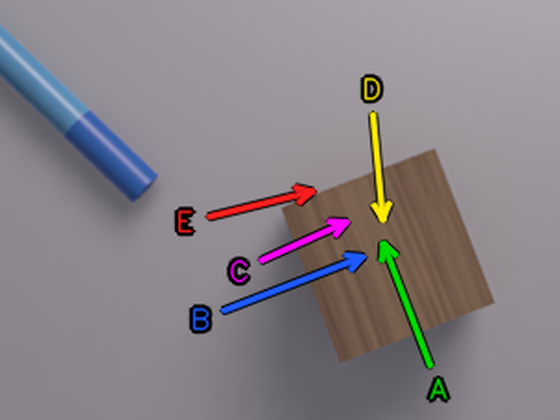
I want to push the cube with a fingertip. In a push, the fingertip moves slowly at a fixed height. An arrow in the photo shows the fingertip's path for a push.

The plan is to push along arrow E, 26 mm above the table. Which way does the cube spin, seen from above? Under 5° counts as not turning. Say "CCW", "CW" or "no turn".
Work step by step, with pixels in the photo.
The push goes from [209, 216] to [312, 191].
In the photo, it goes mostly right.
The center of mass is at [386, 251].
The push's line passes above the center of mass.
Pushing right, above the center of mass, turns it clockwise.
Answer: CW
